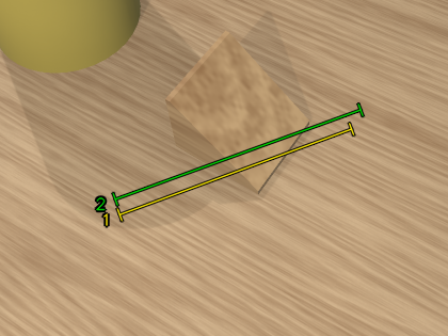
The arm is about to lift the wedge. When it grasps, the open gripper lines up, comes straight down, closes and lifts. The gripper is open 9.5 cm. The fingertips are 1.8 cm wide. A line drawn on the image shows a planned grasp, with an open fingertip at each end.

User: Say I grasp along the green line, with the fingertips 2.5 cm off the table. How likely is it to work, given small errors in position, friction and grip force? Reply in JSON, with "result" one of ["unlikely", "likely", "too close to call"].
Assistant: {"result": "unlikely"}
